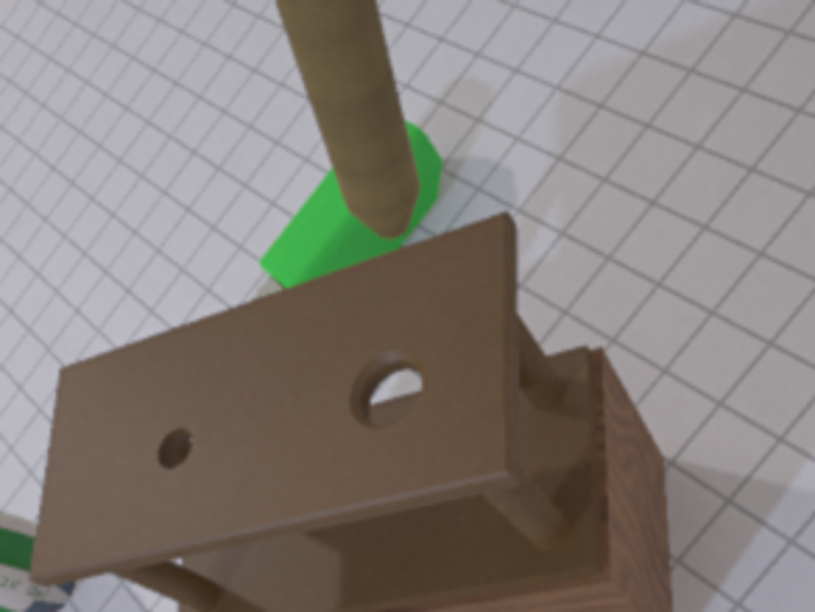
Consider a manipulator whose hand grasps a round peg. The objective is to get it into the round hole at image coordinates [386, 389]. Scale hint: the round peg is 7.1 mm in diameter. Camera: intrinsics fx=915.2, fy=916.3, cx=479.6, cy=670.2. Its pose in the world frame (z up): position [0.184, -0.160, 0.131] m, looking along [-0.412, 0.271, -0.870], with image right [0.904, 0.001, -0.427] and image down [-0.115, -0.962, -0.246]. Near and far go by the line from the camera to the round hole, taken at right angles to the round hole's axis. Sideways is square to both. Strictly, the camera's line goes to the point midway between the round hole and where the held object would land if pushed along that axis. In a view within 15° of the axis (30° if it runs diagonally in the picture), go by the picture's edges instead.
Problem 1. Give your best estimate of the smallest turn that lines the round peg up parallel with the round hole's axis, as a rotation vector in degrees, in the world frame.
[-1, -19, 0]
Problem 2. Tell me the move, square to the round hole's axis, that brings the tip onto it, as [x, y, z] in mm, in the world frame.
[-6.1, -10.3, 0.0]
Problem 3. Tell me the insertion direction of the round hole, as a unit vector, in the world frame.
[0.00, 0.00, -1.00]
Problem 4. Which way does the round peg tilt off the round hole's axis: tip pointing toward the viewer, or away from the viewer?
away
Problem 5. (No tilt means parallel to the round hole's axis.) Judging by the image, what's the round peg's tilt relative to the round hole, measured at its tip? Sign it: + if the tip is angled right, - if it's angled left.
-15°
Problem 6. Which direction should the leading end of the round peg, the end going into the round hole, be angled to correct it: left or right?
right
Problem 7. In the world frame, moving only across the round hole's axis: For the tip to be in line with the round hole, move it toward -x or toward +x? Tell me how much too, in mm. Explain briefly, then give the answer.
Move to the right ≈ -11.0 mm, along [0.82, 0.58, 0.00]
Move away from the viewer ≈ -4.9 mm, along [-0.58, 0.82, 0.00]
x: -11.0 × 0.82 + -4.9 × -0.58 = -6.2 mm
Answer: 6.2 mm -x
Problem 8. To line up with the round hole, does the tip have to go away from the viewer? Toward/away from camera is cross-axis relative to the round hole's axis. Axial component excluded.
no
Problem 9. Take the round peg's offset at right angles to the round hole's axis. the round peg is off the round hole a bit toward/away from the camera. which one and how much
away, 4.9 mm
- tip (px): (391, 224)
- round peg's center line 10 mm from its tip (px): (366, 138)
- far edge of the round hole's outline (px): (369, 368)
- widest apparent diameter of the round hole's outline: 73 px
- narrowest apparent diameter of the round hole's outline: 53 px
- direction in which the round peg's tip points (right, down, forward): [0.12, 0.26, 0.96]
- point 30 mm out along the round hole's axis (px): (180, 185)
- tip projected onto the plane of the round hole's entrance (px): (439, 287)
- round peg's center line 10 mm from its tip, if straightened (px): (331, 145)
